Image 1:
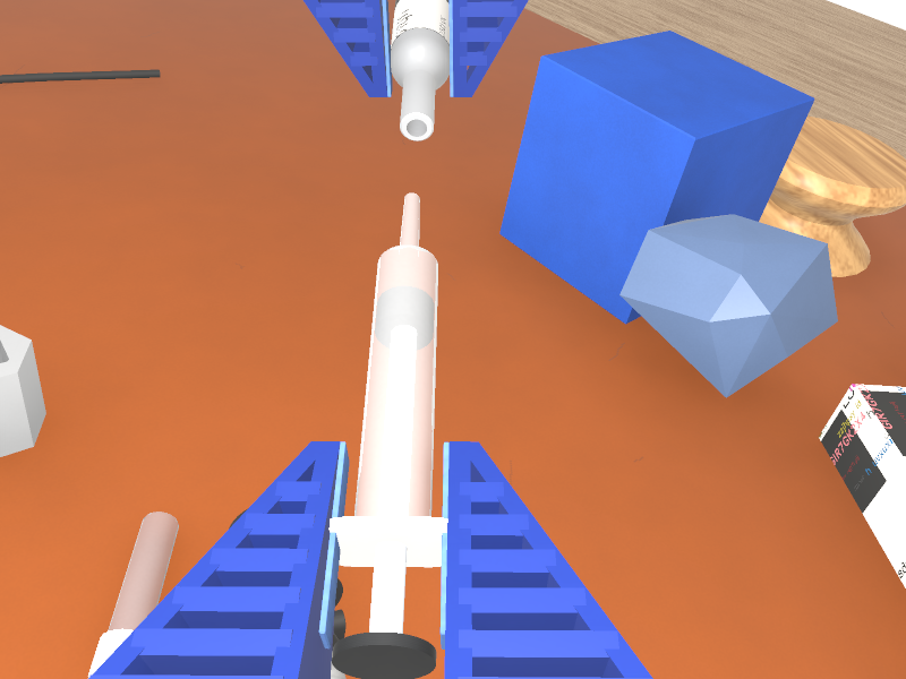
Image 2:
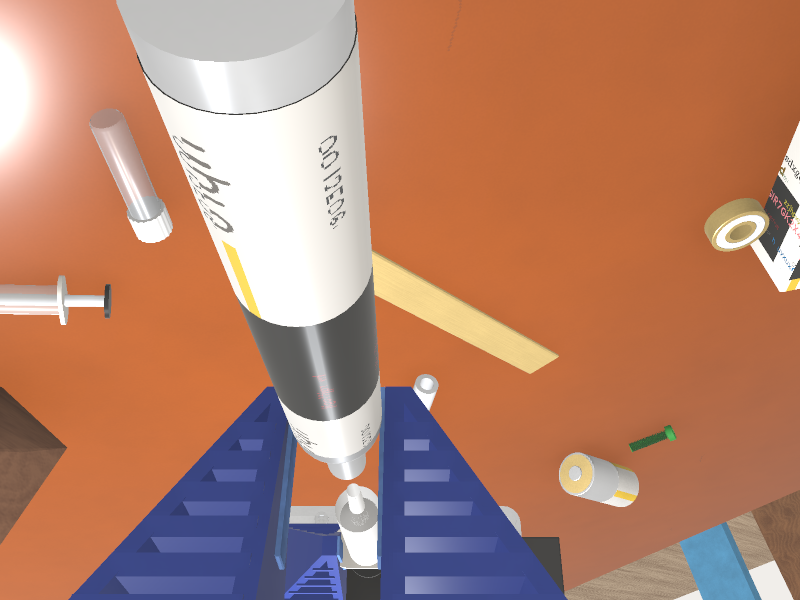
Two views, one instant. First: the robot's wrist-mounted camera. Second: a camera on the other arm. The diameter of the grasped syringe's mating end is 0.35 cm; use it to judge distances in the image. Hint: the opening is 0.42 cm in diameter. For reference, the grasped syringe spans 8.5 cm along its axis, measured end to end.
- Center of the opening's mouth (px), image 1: (416,128)
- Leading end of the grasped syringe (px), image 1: (412,198)
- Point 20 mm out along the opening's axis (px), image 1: (412,192)
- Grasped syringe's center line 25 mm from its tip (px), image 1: (406,297)
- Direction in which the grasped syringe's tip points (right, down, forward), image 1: [0.01, -0.76, 0.65]
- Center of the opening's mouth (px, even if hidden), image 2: (347,461)
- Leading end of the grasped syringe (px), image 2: (353,490)
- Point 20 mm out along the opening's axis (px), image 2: (353,488)
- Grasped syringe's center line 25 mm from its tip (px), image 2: (359,515)
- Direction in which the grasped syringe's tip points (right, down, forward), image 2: [0.00, -0.46, -0.89]
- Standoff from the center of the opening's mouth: 21.7 mm
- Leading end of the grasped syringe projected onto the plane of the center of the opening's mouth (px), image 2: (346,461)
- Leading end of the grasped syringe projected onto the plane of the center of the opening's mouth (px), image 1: (416,128)
